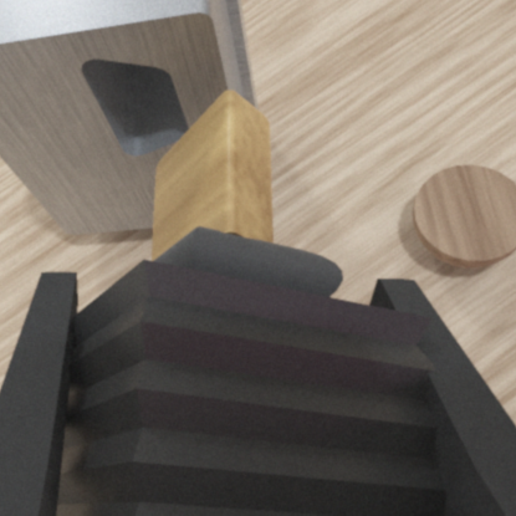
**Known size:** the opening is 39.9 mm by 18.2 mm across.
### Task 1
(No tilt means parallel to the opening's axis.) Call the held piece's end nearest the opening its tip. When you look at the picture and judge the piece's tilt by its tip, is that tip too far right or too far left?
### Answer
The tip is too far right.

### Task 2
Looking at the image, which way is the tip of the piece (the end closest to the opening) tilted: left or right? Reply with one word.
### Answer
right

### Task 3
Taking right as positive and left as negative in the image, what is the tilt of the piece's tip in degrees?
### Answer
2.2°

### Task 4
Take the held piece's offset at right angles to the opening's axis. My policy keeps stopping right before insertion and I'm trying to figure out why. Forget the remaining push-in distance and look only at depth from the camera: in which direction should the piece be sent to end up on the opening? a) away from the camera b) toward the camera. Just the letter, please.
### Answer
a

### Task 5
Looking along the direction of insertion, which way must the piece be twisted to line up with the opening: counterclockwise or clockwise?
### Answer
counterclockwise

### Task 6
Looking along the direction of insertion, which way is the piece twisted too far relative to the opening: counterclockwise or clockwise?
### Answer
clockwise

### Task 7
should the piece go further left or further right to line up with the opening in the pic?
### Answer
further left

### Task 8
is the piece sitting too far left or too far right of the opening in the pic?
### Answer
too far right
